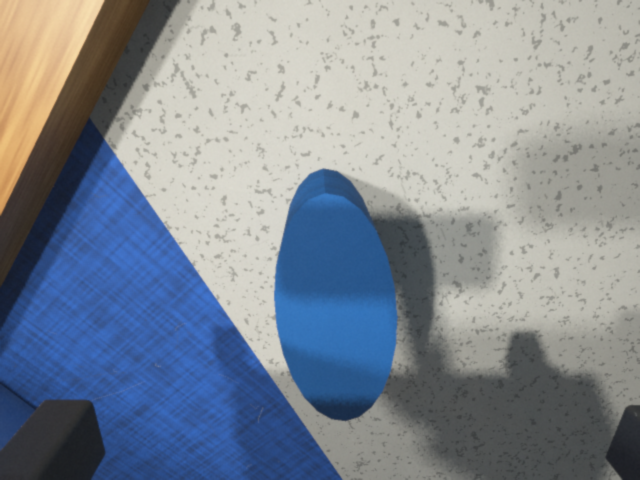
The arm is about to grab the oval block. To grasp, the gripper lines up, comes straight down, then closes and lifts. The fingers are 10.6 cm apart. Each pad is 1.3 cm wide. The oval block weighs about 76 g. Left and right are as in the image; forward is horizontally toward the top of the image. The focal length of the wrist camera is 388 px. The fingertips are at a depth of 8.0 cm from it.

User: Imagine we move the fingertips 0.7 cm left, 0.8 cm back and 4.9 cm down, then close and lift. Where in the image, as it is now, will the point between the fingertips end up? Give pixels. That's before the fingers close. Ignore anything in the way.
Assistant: (322, 326)

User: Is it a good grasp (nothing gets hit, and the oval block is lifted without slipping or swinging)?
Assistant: Yes
